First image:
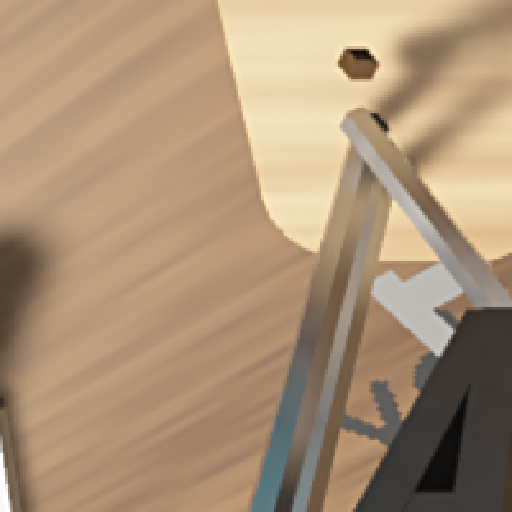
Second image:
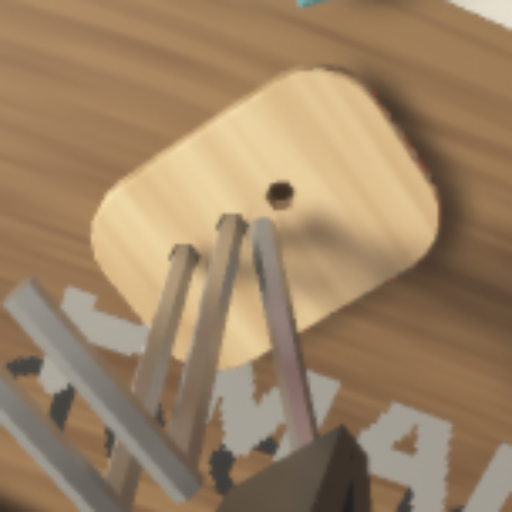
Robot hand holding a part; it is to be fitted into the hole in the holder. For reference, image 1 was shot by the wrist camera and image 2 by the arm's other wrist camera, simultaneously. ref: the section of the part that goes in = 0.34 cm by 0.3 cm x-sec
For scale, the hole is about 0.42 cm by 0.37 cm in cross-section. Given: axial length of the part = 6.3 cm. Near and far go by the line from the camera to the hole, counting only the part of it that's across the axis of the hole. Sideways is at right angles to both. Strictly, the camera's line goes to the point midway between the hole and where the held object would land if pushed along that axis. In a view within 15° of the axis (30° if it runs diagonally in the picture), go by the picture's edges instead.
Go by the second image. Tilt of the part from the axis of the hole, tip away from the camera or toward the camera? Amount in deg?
Toward, 31°
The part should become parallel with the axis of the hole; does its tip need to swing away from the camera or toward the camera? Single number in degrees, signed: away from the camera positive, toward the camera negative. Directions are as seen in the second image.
31
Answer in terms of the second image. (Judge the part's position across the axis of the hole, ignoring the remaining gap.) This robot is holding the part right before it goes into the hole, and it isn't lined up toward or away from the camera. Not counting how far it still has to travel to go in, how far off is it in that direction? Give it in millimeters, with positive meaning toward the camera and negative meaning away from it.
-2 mm
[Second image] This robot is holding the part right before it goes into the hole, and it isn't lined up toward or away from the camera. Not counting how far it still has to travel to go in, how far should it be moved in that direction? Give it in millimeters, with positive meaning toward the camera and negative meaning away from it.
+2 mm
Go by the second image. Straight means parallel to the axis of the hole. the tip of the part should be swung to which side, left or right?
right
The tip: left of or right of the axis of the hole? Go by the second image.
Left
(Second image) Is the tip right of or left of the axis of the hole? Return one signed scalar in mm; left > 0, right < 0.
2
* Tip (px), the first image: (355,119)
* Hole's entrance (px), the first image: (358,64)
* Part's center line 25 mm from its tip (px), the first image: (483,287)
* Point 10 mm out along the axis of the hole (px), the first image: (341,123)
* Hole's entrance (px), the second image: (281,195)
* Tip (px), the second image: (261,223)
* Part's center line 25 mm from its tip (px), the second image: (297,405)
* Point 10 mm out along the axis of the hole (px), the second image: (276,225)
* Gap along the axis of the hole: 5 mm
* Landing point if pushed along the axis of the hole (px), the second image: (264,207)
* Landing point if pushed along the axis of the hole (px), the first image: (363,87)
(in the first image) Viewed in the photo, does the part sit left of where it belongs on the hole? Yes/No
No
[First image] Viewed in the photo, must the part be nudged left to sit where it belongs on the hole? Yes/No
Yes
